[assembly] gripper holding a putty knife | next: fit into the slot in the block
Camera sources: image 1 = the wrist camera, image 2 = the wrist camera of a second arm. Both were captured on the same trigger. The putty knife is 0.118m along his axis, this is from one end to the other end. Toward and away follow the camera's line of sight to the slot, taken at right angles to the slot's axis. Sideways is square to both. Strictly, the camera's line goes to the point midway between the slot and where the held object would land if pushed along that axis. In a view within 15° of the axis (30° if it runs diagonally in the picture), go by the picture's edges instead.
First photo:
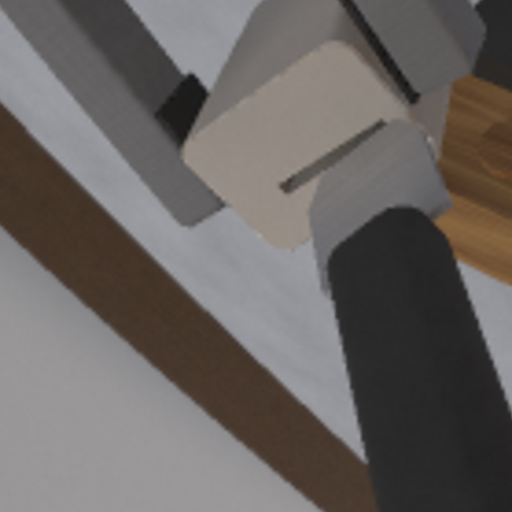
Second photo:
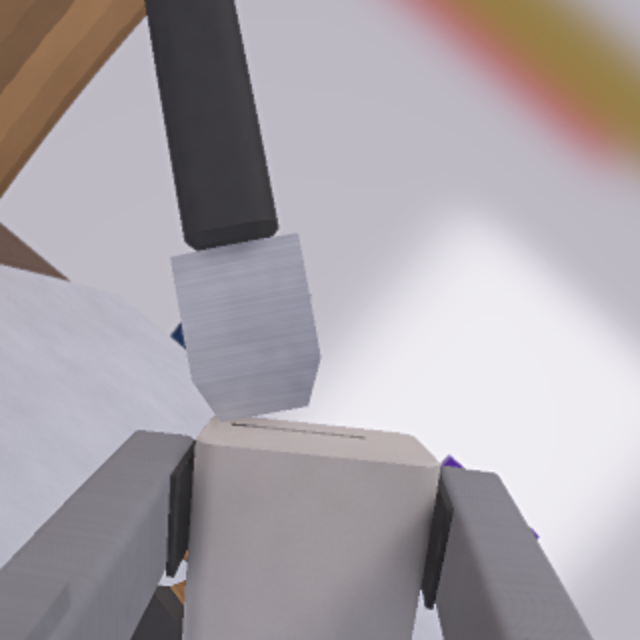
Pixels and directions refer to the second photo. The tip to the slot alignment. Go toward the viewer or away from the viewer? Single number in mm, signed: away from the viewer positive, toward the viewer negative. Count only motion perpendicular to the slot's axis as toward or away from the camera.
0.0
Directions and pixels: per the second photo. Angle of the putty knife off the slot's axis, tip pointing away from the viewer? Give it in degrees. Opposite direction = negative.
-6
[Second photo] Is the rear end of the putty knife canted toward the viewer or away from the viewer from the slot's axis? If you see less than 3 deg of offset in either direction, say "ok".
away
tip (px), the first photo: [358, 148]
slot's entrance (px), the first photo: [333, 157]
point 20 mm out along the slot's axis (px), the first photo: [311, 231]
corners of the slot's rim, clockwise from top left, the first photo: [277, 185], [382, 118], [392, 129], [287, 195]
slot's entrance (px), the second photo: [298, 430]
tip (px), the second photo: [264, 414]
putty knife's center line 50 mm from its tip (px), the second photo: [215, 143]
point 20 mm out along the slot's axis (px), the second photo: [309, 316]
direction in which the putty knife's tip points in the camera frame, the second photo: [0.17, 0.98, 0.12]
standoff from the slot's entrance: 2.3 mm
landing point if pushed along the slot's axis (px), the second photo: [263, 427]
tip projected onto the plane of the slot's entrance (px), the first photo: [361, 140]
